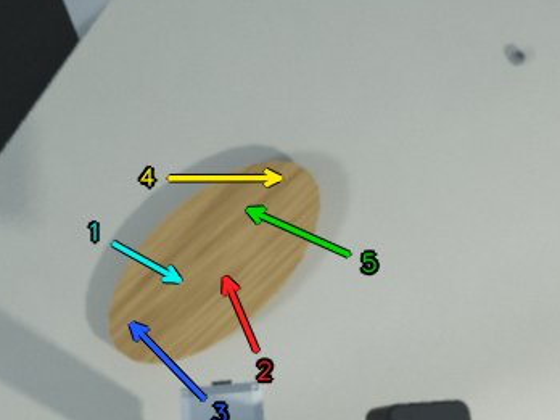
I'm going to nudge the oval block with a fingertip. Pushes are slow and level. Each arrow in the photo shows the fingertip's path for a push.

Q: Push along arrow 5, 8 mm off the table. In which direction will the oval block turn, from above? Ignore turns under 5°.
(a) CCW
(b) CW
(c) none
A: a
